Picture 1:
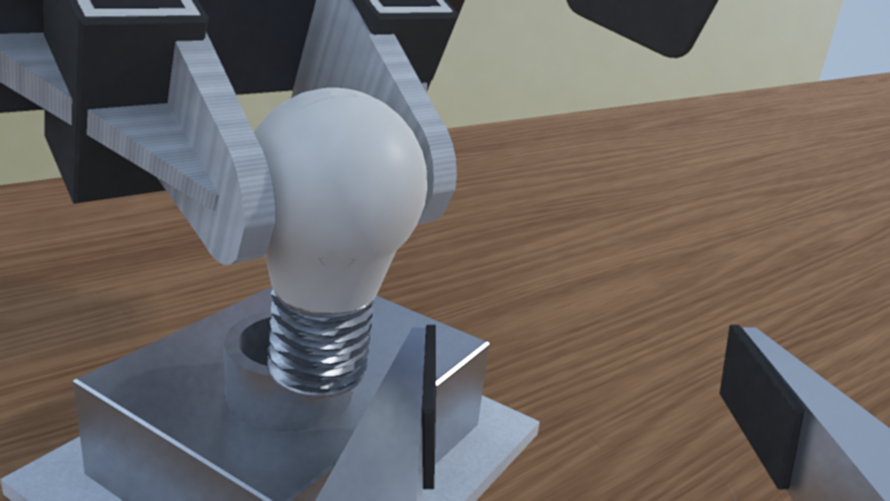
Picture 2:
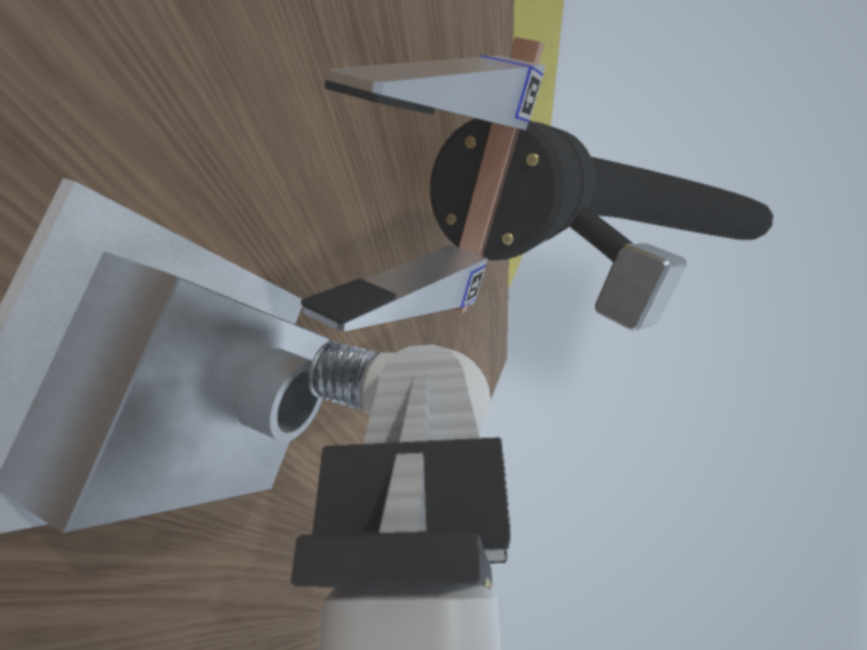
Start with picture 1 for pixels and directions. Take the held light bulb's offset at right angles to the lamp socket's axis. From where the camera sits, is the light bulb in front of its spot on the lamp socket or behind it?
in front
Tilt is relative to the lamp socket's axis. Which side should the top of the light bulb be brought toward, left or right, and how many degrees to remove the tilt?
Left, 3°
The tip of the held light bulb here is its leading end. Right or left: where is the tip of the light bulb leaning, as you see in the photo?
left
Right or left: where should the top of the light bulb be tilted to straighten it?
left
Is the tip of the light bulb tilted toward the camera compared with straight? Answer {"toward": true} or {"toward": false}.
{"toward": false}
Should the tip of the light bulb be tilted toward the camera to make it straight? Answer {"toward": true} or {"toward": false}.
{"toward": true}
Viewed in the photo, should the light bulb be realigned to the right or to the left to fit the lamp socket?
Left
